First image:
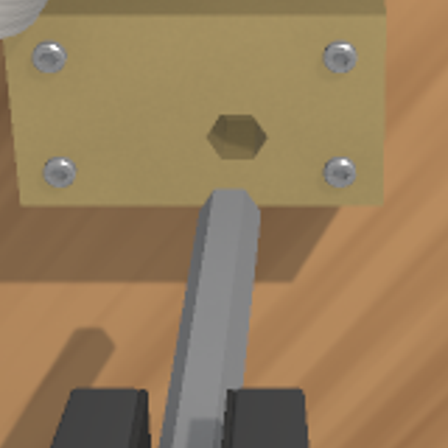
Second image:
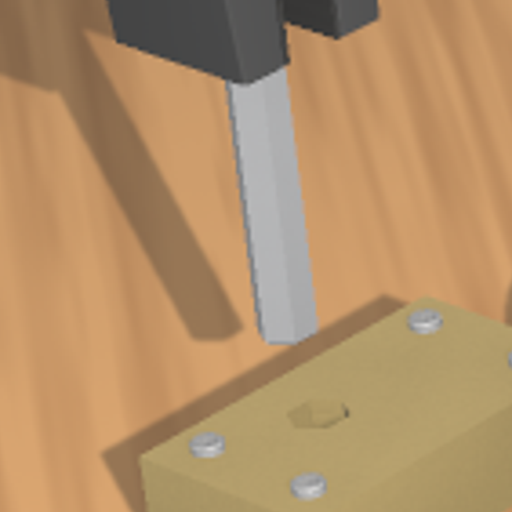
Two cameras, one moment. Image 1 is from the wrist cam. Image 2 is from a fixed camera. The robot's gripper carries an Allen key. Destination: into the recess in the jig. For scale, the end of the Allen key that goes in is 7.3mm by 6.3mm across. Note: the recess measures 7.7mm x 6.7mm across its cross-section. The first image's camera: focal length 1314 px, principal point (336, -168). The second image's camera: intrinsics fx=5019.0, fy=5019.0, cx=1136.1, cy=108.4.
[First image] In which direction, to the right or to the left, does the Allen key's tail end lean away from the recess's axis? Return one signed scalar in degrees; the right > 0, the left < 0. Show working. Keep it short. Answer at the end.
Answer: Tip at (230, 209)
30 mm back along its center line: (203, 405)
If it were straight, that would be at (207, 403)
The difference has a component of 4.0 px to the left
At about 10.31 px/mm, that's 4.0 / 10.31 = 0.4 mm
Its tail end leans asin(0.4 / 30) = 1° that way, so its tip points to the right
Answer: -1
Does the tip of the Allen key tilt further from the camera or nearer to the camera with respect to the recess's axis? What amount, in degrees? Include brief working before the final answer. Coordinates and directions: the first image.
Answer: Tip at (230, 209)
30 mm back along its center line: (203, 405)
If it were straight, that would be at (207, 403)
The difference has a component of 2.1 px further from the camera
At about 7.96 px/mm, that's 2.1 / 7.96 = 0.3 mm
Its tail end leans asin(0.3 / 30) = 1° that way, so its tip points nearer to the camera
Answer: Nearer, 1°
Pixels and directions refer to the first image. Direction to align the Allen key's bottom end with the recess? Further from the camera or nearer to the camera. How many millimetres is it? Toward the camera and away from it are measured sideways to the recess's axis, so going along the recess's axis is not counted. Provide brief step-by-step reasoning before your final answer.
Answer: The first image: tip at (230, 209), recess at (236, 137)
The second image: tip at (288, 333), recess at (318, 414)
Let g be the gap along the axis, d the offset away from the first image's camera, and s the offset to the right in the first image
s ≈ 0.3 mm
In the first image it looks 8.3 mm out along the axis: 0.57 g + 0.82 d = 8.3
In the second image it looks 9.7 mm out along the axis: 0.88 g + 0.4 d - 0.26 s = 9.7
Solving: g = 9.5 mm, d = 3.5 mm
Answer: Nearer, 3.5 mm
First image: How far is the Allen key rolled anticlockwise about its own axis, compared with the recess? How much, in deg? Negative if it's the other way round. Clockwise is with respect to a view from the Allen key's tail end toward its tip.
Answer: 0
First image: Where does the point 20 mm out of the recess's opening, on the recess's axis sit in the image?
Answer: (224, 242)
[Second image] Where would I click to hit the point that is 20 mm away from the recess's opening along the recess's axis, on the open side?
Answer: (297, 261)
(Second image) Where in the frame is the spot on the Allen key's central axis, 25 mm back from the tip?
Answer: (263, 137)
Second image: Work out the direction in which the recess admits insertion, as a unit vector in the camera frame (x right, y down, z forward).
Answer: [0.04, 0.90, 0.44]
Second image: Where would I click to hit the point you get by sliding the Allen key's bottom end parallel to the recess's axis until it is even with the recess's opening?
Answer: (298, 405)
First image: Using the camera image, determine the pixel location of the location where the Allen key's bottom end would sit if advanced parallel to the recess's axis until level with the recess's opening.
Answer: (236, 161)
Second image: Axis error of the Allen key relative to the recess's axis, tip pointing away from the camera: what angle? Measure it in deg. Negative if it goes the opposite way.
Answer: -1
